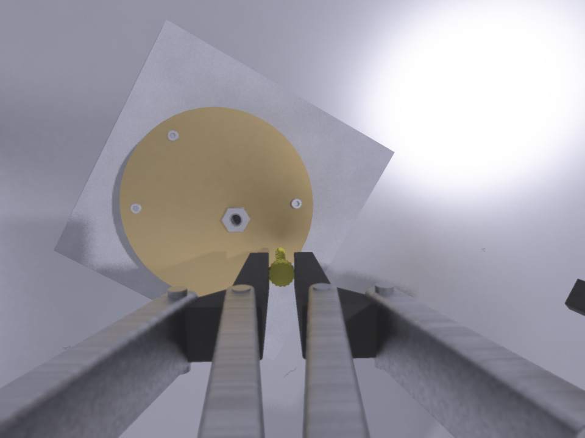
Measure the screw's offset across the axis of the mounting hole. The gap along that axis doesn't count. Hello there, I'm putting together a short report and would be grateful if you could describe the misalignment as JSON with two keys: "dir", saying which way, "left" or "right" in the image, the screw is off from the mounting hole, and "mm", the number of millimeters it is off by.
{"dir": "right", "mm": 20.0}
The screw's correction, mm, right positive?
-20.0 mm
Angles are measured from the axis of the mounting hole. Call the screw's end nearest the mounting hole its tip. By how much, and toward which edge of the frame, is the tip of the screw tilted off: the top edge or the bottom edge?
5° toward the top edge
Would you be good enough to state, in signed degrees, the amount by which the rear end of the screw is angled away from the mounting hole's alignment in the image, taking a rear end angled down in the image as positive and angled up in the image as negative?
+5°
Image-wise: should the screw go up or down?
Up
